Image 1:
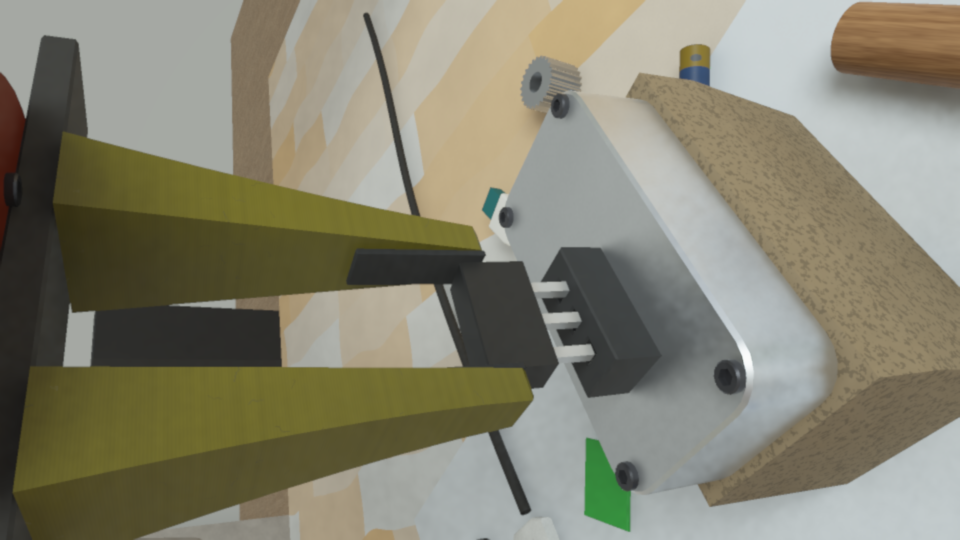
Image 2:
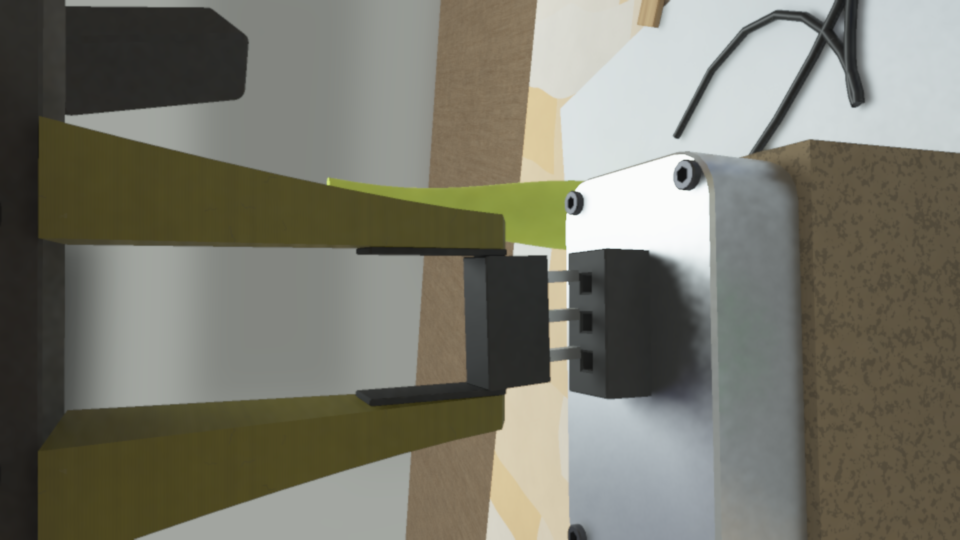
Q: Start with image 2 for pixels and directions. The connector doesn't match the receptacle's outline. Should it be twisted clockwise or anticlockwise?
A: anticlockwise
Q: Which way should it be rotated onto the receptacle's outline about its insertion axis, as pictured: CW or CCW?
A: CCW
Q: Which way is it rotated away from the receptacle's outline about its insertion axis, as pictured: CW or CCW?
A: CW
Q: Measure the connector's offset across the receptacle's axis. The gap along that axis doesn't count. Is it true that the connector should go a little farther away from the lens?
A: No
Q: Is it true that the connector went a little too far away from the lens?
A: Yes
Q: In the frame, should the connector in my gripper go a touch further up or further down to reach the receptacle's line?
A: down
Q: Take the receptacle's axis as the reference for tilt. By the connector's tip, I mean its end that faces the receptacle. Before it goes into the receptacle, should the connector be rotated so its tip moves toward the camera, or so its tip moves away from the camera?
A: It should be rotated so its tip moves toward the camera.
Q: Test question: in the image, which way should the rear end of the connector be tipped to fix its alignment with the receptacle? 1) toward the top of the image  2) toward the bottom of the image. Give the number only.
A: 1
